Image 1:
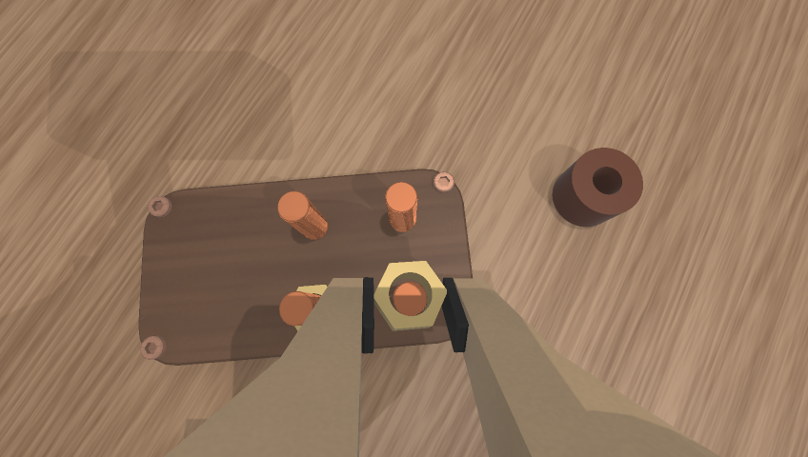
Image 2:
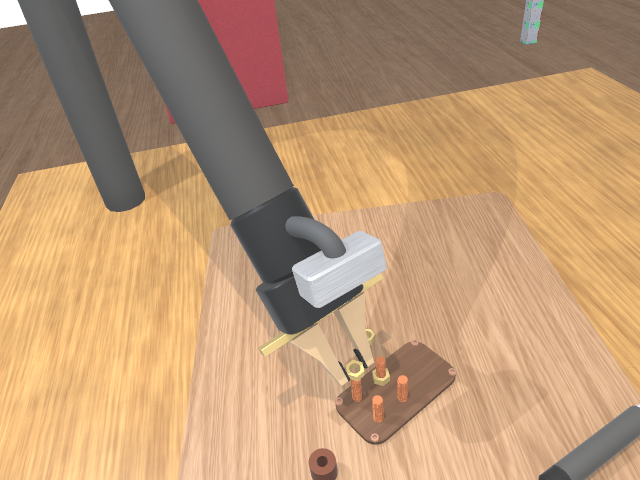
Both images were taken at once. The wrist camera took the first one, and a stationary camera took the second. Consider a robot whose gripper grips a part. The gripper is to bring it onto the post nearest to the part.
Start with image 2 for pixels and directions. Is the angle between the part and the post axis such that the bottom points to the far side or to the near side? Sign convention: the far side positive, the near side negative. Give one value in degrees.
8

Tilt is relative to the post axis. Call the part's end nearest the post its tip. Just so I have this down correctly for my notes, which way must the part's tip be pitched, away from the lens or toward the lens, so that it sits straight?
Toward
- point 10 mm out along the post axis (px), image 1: x=410, y=296
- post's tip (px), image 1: x=410, y=298
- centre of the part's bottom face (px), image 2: x=355, y=372
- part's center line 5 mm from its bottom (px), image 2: x=355, y=369
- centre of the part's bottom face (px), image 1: x=407, y=298

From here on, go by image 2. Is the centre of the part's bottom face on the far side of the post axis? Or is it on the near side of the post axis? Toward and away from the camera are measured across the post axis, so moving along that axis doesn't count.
far side

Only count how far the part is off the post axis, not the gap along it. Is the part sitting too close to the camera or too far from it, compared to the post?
Too far
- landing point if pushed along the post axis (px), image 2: x=355, y=378
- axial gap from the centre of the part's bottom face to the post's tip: 7.2 mm
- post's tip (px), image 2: x=355, y=379
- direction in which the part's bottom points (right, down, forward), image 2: [0.12, 0.68, 0.72]
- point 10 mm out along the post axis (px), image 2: x=354, y=371
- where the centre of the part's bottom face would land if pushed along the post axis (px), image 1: x=407, y=299

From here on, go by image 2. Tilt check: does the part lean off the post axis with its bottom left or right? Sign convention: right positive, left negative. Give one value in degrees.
2
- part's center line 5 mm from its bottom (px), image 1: x=409, y=295

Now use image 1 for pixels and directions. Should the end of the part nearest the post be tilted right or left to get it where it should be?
right

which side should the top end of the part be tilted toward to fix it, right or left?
left
